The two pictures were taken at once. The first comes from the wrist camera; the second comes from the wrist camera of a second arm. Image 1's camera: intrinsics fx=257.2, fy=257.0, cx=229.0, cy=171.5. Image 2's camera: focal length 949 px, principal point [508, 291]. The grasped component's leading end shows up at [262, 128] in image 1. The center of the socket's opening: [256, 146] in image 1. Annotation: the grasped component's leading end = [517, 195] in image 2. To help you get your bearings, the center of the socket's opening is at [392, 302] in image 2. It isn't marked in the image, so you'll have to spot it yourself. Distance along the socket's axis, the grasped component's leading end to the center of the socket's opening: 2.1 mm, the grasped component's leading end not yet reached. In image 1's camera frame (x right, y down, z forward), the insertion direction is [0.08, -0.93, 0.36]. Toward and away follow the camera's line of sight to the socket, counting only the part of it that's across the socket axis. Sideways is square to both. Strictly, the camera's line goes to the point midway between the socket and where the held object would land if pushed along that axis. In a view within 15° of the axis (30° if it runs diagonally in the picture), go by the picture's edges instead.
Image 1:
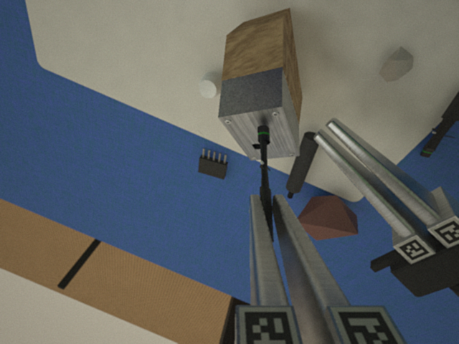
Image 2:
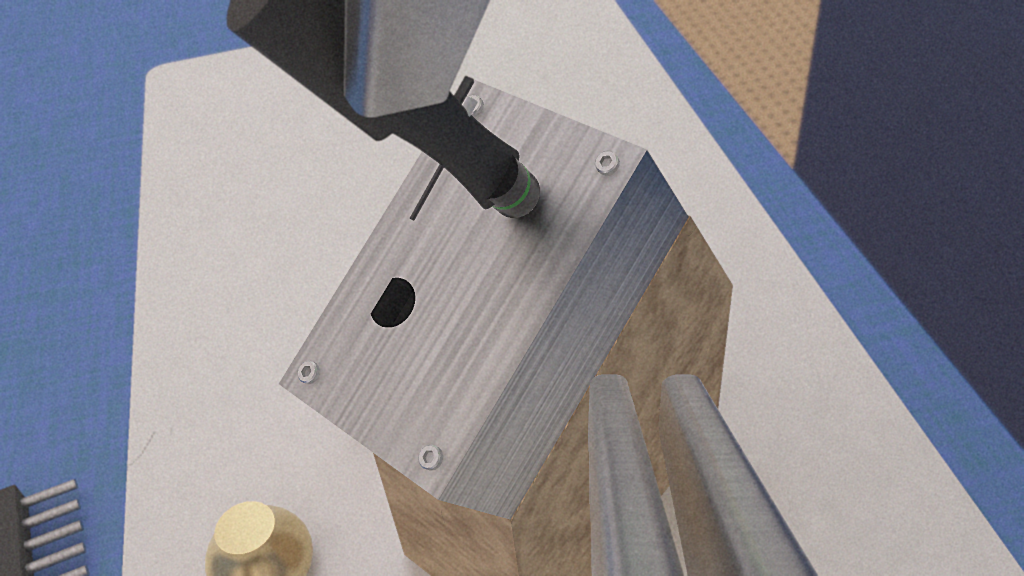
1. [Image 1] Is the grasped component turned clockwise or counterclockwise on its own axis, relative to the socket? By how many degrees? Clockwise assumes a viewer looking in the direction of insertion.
counterclockwise, 1°

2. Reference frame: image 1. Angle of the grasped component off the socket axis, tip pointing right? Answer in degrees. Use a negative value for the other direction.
-4

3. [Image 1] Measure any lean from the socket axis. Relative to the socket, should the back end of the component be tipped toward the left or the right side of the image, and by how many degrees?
Toward the left side, 4 degrees

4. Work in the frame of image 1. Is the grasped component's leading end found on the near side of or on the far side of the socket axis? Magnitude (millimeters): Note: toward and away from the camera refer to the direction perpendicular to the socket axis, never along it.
near side, 32.6 mm

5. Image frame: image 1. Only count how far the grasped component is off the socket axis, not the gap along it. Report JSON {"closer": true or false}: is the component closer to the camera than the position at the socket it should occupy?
{"closer": true}

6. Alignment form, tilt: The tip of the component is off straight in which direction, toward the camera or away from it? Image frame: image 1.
The tip is off straight by 2° toward the camera.

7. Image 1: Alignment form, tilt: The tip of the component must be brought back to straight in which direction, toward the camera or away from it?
The tip must be brought back 2° away from the camera.

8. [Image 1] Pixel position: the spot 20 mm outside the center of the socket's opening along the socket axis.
[255, 168]

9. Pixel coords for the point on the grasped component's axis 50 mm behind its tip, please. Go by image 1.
[265, 195]

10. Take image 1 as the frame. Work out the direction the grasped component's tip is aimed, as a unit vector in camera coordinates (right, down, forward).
[0.00, -0.94, 0.34]

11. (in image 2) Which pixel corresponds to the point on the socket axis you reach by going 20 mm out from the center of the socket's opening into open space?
[336, 268]

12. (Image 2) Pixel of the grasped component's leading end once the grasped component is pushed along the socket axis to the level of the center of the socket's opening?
[521, 199]

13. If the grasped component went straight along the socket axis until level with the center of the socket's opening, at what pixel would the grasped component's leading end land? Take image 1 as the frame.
[262, 125]
